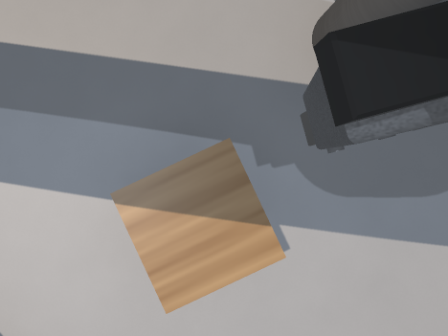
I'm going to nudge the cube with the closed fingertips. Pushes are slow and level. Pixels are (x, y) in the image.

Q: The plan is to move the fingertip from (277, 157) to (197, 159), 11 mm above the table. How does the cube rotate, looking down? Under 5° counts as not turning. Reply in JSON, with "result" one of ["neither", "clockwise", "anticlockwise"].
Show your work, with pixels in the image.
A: In the image, it goes mostly left.
The center of mass is at (193, 220).
The push's line passes above the center of mass.
Pushing left, above the center of mass, turns it counterclockwise.
Answer: {"result": "anticlockwise"}
